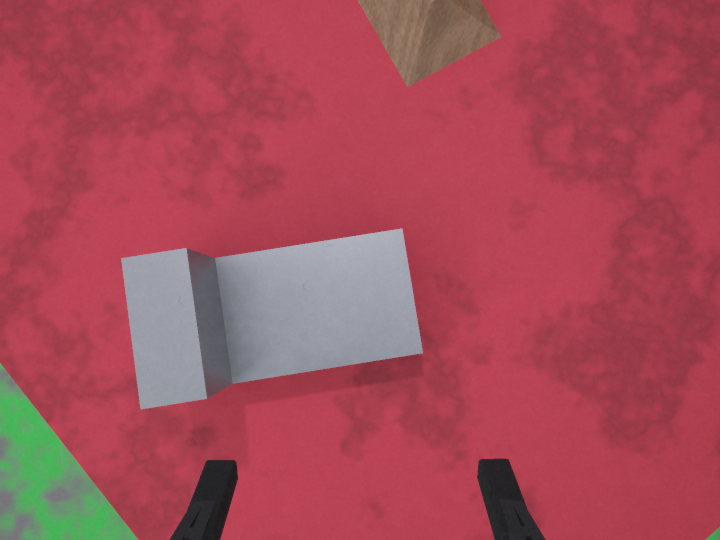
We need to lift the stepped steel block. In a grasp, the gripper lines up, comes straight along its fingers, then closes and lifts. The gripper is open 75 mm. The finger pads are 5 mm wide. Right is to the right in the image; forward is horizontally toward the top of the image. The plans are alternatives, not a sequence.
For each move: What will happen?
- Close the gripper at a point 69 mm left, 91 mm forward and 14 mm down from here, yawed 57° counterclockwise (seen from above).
The fingers miss it, and close on air.
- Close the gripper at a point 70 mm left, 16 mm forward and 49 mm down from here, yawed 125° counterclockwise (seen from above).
A finger hits the stepped steel block on the way in.
